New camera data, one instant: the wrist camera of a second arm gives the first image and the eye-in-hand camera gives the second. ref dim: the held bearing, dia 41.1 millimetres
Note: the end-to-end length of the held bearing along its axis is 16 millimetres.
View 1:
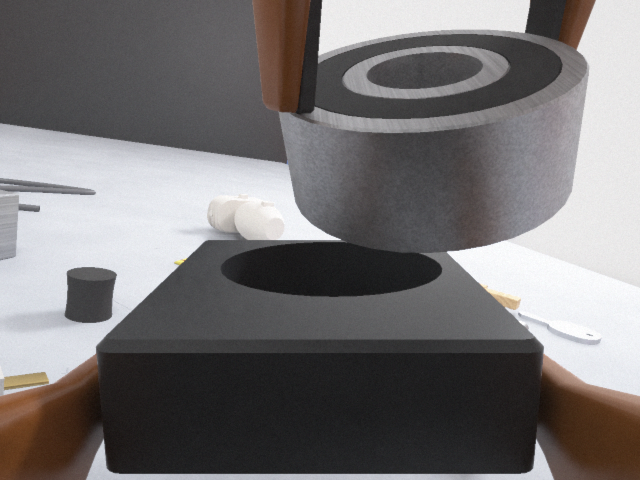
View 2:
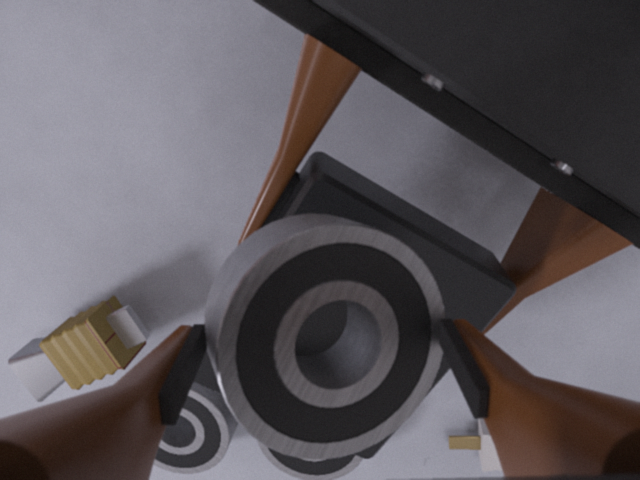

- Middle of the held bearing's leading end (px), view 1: (426, 174)
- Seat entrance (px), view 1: (330, 263)
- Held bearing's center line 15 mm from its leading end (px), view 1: (423, 77)
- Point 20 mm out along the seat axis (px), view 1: (331, 159)
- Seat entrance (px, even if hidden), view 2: (322, 355)
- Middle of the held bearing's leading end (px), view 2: (310, 317)
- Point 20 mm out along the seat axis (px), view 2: (323, 413)
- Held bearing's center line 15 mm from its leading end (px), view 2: (337, 343)
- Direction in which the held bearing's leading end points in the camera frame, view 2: [-0.32, -0.15, 0.94]
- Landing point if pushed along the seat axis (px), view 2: (311, 272)
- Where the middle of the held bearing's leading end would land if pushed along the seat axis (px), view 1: (421, 291)
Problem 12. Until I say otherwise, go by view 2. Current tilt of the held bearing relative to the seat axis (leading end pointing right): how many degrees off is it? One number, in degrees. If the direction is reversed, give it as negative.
-18
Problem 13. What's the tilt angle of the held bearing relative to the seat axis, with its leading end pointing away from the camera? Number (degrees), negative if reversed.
15
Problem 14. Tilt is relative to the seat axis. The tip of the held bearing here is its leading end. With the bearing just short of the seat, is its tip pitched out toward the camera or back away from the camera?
Back away from the camera
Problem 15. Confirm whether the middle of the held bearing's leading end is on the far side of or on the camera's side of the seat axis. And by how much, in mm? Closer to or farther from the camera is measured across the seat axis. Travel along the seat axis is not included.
Camera's side, 23 mm
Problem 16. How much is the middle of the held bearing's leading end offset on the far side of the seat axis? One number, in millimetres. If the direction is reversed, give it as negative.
-23
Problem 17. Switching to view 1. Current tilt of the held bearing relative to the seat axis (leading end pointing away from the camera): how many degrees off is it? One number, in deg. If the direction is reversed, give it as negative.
23
